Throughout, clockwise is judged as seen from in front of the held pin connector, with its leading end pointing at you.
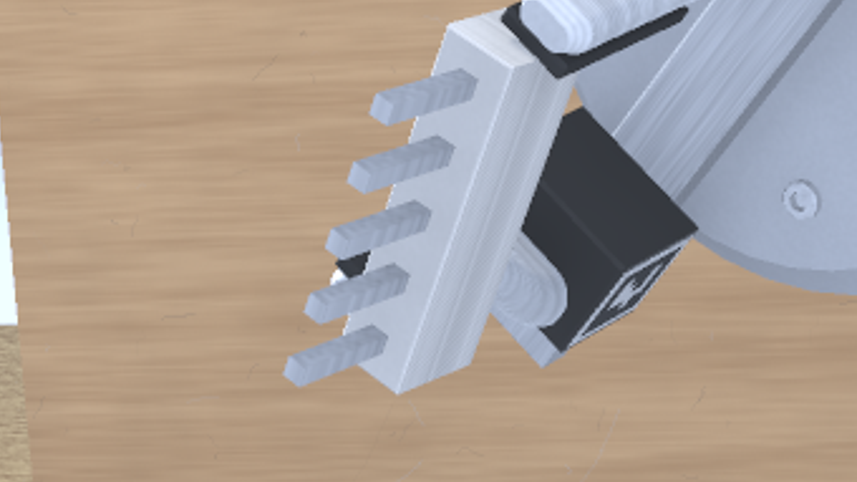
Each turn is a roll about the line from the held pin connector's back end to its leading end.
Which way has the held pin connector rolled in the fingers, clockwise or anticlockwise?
anticlockwise

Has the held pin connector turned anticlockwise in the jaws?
yes
